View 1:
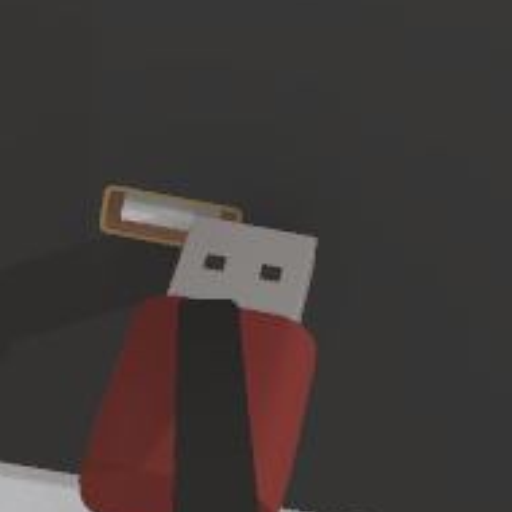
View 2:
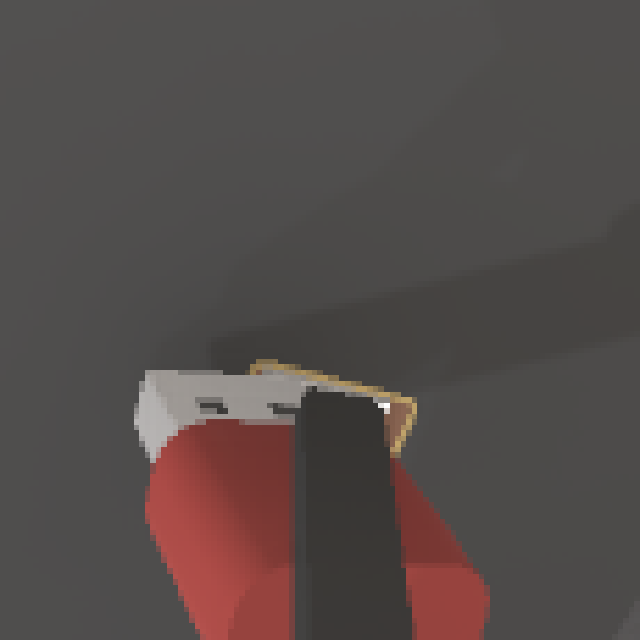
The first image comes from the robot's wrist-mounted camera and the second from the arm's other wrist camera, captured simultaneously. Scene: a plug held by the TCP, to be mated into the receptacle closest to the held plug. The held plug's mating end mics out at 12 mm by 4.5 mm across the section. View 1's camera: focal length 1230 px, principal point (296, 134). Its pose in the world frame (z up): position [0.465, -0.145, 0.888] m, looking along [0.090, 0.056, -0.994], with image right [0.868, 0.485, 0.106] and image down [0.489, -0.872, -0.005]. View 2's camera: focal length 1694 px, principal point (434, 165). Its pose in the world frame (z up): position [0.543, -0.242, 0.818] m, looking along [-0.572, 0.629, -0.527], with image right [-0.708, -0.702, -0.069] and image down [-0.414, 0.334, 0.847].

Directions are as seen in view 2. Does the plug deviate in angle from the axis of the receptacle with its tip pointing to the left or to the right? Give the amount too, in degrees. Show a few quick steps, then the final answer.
Tip at (219, 400)
10 mm back along its center line: (259, 467)
If it were straight, that would be at (232, 483)
The difference has a component of 29.7 px to the right
At about 15.13 px/mm, that's 29.7 / 15.13 = 2.0 mm
Its rear end leans asin(2.0 / 10) = 12° that way, so its tip points to the left
So: 12° left
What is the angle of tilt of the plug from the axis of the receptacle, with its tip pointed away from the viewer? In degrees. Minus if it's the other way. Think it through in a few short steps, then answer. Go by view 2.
Tip at (219, 400)
10 mm back along its center line: (259, 467)
If it were straight, that would be at (232, 483)
The difference has a component of 7.8 px toward the viewer
At about 12.06 px/mm, that's 7.8 / 12.06 = 0.6 mm
Its rear end leans asin(0.6 / 10) = 3° that way, so its tip points away from the viewer
So: 3
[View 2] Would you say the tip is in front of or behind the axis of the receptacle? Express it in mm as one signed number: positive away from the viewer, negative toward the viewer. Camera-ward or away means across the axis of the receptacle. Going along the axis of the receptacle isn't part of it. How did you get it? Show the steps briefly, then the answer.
View 2: tip at (219, 400), receptacle at (325, 411)
View 1: tip at (254, 240), receptacle at (170, 220)
Let g be the gap along the axis, d the offset away from view 2's camera, and s the offset to the right in view 2
s ≈ -7.4 mm
In view 2 it looks -2.7 mm out along the axis: 0.58 g + 0.82 d + 0.04 s = -2.7
In view 1 it looks 0.6 mm out along the axis: 0.63 g - 0.67 d + 0.39 s = 0.6
Solving: g = 1.4 mm, d = -3.9 mm
So: -3.9
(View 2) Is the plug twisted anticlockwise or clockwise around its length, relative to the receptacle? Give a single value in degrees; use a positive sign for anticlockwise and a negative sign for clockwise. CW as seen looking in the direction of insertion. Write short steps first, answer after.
Across its tip, its midline runs from (138, 396) to (296, 404)
Matched to the receptacle, that would run from (141, 386) to (293, 414)
So it's rolled about 8° anticlockwise
So: 8
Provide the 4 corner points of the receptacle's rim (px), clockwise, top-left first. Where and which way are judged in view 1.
(110, 188), (238, 212), (228, 251), (103, 228)
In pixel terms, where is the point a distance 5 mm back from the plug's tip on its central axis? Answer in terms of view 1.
(243, 278)
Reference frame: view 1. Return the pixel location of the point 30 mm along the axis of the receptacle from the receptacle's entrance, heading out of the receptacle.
(128, 461)
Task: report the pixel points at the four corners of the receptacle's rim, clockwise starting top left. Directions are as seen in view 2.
(260, 364), (414, 405), (388, 457), (235, 418)
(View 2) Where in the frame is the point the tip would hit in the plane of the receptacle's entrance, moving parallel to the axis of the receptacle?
(217, 390)
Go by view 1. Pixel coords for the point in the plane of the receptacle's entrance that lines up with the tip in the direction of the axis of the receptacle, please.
(255, 231)
